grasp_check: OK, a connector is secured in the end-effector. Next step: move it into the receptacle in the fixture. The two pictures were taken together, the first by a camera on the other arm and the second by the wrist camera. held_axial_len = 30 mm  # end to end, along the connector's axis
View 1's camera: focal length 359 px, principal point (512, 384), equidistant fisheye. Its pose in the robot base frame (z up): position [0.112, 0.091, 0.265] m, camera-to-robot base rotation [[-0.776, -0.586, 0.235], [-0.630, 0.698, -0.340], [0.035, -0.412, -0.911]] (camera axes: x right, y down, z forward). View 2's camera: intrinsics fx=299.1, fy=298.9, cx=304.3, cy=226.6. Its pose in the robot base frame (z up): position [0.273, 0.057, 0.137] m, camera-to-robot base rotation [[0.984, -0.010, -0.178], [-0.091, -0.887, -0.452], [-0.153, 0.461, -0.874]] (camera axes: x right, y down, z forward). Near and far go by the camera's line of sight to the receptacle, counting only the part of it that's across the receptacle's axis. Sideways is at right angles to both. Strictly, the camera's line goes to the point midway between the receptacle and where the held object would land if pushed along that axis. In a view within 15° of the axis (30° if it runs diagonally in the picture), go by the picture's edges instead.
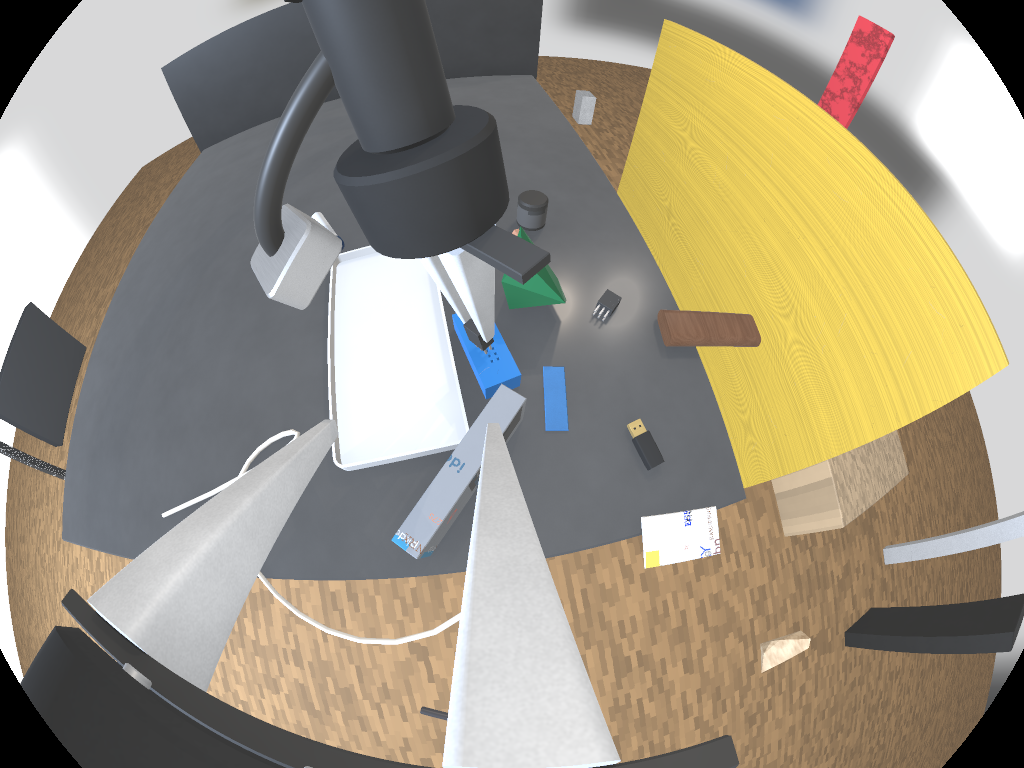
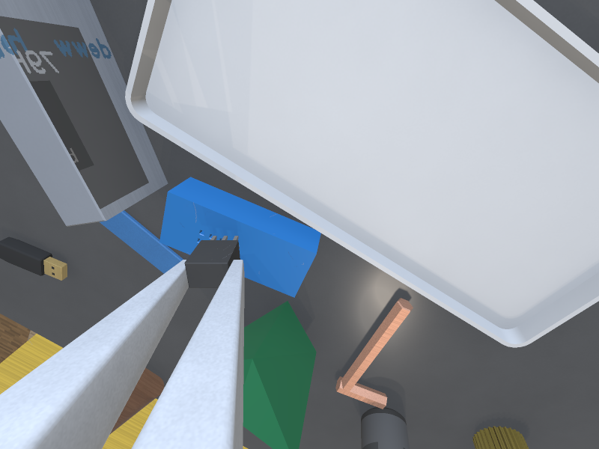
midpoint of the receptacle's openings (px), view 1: (492, 354)
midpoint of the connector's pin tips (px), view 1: (484, 347)
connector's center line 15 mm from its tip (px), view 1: (480, 336)
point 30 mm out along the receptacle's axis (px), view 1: (492, 333)
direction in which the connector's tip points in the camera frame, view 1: [0.13, 0.45, 0.88]
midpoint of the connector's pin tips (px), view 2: (226, 241)
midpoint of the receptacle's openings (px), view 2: (210, 241)
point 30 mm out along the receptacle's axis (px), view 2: (178, 279)
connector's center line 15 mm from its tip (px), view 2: (218, 257)
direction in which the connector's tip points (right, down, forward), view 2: [0.00, -0.39, 0.92]
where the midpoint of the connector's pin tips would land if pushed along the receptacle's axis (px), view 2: (227, 240)
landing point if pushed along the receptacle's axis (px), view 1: (484, 348)
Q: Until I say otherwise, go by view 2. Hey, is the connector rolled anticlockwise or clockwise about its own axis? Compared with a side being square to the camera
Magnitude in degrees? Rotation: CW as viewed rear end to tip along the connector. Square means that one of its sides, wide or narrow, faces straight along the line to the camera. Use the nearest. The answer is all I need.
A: anticlockwise, 30.9°
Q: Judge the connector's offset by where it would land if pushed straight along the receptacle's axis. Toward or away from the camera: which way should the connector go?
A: Away from the camera
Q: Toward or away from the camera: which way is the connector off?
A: Toward the camera
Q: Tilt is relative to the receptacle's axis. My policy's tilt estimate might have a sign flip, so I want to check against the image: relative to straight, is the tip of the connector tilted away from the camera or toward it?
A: The tip is tilted away from the camera.
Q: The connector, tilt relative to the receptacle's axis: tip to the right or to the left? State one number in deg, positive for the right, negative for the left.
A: -3.7
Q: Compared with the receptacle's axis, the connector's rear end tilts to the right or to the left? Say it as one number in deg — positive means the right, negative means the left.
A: 3.7
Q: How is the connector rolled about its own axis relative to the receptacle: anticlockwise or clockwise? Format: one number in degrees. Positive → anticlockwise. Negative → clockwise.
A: 21.7
